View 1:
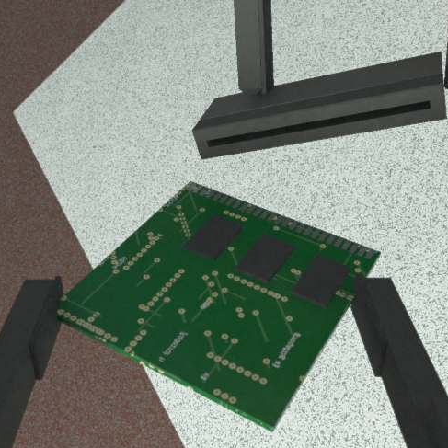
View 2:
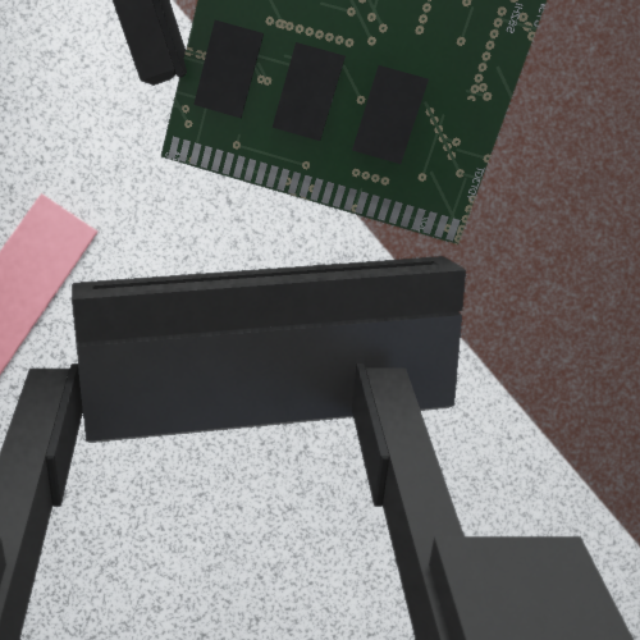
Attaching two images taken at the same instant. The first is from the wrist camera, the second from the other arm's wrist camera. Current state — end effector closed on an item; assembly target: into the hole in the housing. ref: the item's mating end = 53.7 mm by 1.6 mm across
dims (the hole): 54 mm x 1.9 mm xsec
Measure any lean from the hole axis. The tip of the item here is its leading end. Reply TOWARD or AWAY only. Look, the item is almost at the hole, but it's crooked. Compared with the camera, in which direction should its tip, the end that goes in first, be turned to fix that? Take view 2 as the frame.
AWAY
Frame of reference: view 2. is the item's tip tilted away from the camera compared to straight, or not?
no
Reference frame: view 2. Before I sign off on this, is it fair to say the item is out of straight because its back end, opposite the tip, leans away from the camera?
Yes
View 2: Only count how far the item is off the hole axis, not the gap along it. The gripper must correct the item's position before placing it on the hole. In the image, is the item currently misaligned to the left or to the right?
To the right
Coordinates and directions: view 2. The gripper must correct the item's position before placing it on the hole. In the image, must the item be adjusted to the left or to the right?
To the left
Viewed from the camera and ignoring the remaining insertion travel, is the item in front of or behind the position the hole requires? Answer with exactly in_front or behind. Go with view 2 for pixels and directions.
behind
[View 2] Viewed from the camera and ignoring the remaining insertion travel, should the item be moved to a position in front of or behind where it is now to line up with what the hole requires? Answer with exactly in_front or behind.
in_front
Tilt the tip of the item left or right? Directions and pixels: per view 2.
Right
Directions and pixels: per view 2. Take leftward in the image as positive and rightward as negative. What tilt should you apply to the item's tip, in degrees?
-17°
